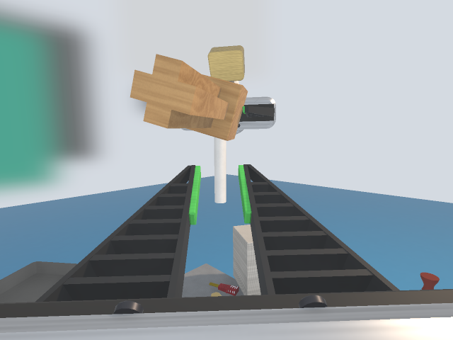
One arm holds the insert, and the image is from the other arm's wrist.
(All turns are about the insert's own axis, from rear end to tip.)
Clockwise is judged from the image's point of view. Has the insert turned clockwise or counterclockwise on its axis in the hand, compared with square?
clockwise
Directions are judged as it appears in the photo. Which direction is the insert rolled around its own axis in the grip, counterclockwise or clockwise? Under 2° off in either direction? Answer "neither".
clockwise
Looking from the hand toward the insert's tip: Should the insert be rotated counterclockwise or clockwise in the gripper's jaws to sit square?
clockwise
